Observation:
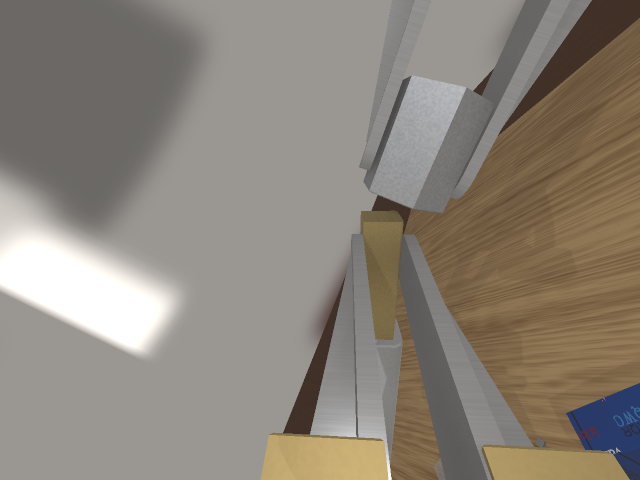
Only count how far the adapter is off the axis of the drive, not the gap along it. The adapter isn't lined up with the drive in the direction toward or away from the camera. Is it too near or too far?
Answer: Too far
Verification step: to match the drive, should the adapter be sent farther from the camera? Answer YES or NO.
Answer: NO
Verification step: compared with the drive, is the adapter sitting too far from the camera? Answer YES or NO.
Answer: YES
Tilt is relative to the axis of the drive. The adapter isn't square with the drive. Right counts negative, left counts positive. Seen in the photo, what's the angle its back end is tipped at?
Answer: -18°
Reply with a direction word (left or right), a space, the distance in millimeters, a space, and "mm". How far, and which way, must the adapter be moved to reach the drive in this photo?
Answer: left 5.9 mm
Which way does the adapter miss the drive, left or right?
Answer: right
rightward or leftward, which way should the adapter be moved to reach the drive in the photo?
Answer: leftward
